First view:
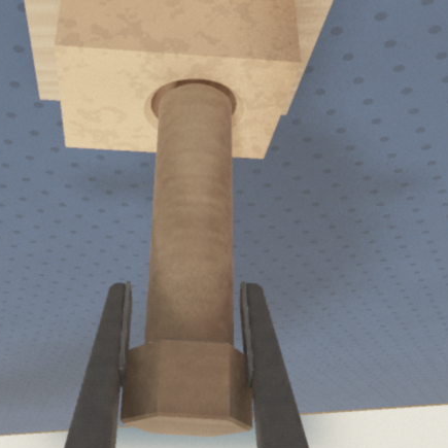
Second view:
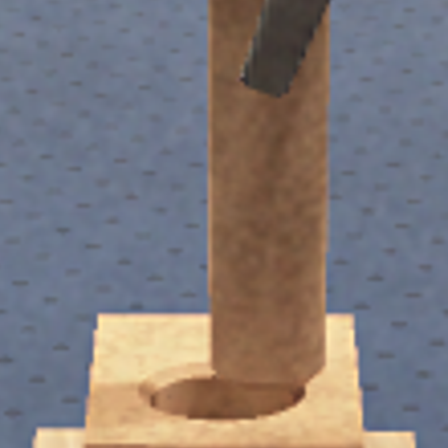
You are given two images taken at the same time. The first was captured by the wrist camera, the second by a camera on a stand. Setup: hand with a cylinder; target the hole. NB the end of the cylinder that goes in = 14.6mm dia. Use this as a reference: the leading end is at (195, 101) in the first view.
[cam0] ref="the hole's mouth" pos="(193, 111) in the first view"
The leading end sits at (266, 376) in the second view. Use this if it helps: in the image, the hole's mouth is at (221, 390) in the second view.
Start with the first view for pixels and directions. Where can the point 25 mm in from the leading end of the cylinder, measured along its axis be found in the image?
(192, 210)
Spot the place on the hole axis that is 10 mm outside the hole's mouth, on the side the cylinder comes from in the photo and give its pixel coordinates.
(193, 150)
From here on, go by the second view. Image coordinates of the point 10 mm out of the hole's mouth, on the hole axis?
(222, 315)
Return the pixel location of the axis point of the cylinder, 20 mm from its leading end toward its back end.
(267, 223)
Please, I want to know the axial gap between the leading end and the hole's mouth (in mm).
1.7
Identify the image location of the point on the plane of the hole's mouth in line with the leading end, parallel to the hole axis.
(266, 389)
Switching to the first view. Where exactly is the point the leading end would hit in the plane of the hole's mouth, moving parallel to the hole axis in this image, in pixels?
(195, 94)
